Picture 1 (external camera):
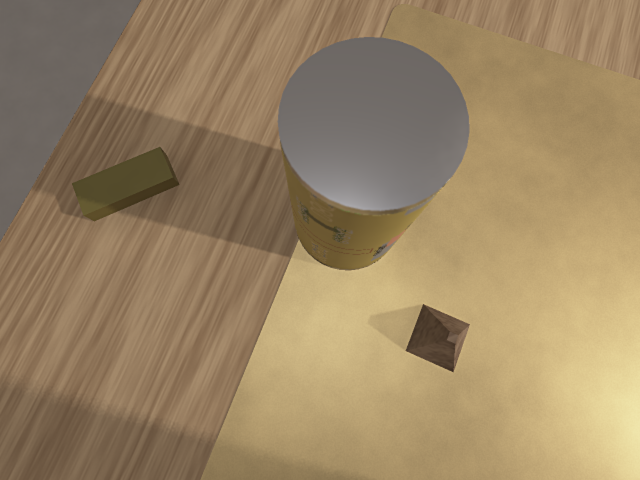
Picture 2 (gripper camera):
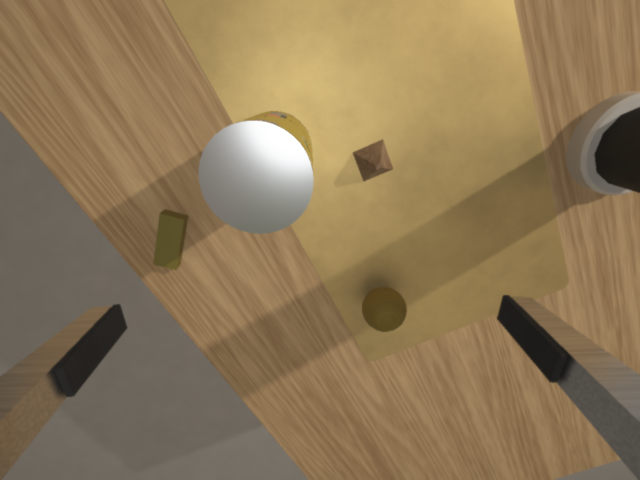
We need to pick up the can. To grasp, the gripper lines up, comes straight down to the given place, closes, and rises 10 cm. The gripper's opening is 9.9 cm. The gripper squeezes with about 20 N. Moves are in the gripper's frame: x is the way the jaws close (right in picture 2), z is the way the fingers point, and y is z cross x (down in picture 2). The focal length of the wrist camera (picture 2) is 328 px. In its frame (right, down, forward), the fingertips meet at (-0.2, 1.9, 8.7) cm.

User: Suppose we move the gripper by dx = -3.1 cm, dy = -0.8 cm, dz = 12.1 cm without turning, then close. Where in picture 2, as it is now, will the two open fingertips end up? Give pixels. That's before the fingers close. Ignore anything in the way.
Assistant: (174, 179) and (342, 176)

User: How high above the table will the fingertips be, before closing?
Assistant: 11.7 cm

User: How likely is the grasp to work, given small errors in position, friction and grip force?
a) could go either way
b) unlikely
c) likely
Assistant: c

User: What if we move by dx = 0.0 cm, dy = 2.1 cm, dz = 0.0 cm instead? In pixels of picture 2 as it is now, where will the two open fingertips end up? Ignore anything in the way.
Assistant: (143, 376) and (483, 367)

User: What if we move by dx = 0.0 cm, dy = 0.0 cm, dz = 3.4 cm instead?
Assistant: (174, 256) and (449, 251)
